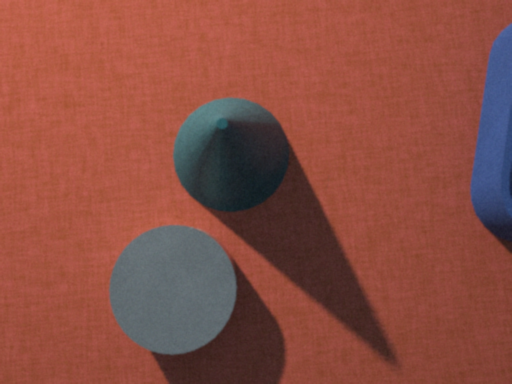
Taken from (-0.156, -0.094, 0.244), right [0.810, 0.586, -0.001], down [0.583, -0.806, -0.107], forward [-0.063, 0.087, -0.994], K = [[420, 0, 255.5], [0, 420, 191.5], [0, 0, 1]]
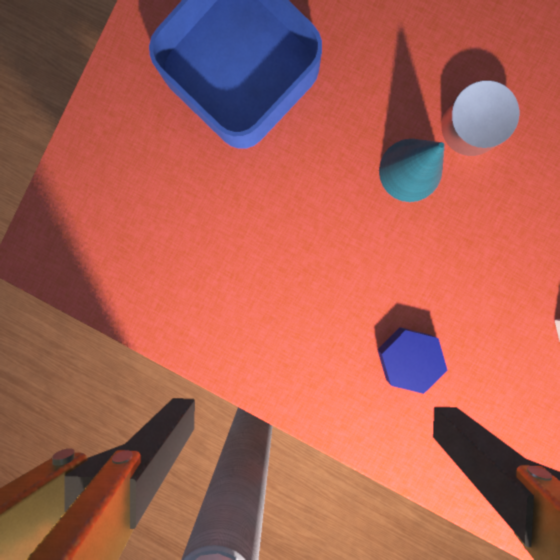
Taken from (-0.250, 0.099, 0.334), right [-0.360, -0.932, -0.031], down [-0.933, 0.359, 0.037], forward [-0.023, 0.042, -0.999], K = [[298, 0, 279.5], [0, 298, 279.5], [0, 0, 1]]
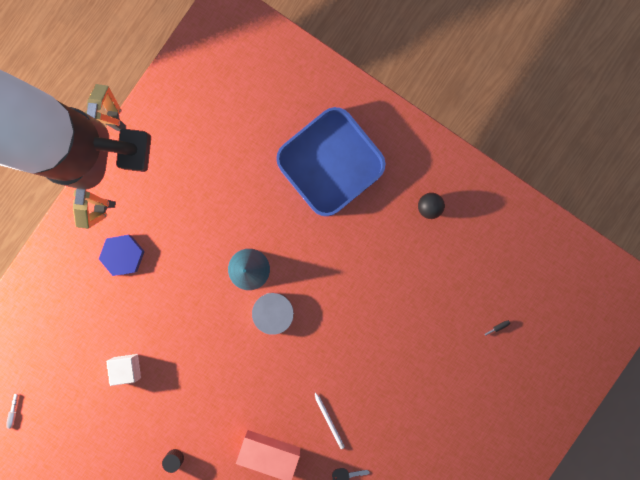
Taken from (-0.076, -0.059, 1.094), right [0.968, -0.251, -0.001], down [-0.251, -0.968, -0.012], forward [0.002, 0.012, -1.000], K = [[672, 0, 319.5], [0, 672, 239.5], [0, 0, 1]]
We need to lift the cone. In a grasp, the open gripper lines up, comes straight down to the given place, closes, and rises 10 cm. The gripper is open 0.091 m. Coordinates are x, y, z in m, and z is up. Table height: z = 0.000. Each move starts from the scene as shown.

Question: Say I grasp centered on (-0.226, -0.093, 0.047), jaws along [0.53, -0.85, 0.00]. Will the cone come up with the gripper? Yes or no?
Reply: No

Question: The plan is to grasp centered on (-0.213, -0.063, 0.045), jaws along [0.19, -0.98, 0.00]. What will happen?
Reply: It slips out as the fingers close.

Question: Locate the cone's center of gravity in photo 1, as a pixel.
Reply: (229, 147)
